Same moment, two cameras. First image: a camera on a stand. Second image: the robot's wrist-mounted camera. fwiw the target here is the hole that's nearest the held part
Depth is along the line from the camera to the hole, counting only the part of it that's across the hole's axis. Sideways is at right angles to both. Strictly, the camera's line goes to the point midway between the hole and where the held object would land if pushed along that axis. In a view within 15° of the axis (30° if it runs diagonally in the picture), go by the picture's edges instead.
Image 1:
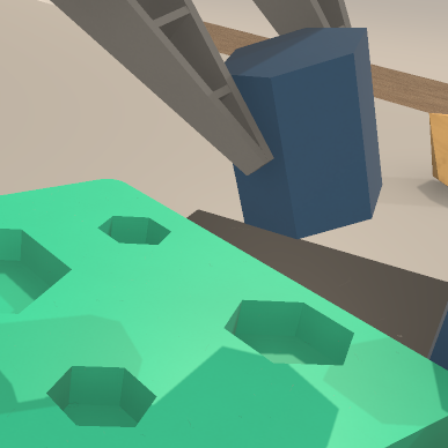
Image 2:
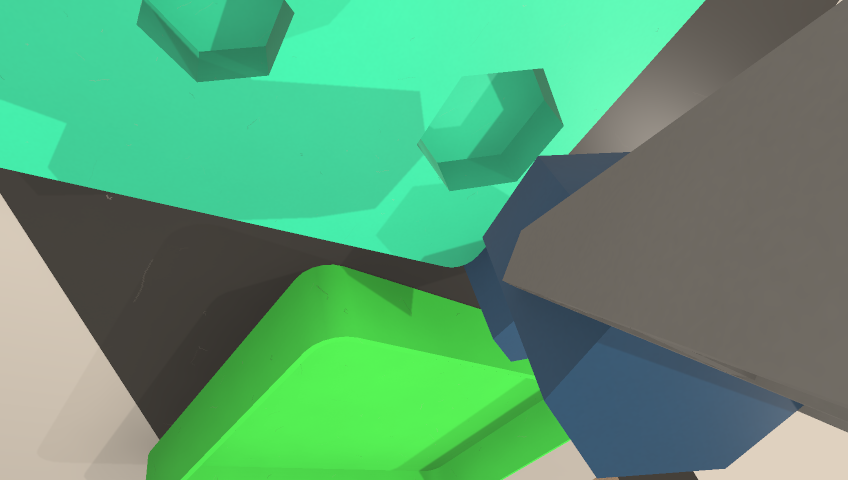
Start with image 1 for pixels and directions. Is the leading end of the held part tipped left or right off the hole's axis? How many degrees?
right, 19.1°
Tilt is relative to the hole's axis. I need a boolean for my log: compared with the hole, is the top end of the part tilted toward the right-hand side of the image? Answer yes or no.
no
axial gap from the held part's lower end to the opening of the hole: 37.9 mm
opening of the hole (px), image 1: x=289, y=330
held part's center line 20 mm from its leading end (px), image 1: x=302, y=136
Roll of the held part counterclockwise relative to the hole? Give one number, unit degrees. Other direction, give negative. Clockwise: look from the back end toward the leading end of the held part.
0.0
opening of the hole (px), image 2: x=492, y=134
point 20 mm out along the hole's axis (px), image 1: x=304, y=270
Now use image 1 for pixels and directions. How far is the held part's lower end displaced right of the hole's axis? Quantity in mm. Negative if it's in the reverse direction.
-2.1
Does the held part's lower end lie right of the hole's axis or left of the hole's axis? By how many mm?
left, 2.1 mm
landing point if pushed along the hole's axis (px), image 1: x=283, y=322
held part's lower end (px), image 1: x=312, y=204
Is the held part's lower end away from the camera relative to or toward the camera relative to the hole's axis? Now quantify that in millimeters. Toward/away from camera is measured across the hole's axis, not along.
away, 4.1 mm
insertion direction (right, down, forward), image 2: [-0.24, -0.73, 0.64]
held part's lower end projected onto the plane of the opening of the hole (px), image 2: x=508, y=124
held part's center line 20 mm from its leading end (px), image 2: x=617, y=289
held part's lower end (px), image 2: x=576, y=232
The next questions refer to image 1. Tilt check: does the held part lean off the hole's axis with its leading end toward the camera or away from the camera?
away
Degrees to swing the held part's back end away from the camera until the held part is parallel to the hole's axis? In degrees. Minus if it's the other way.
8.3
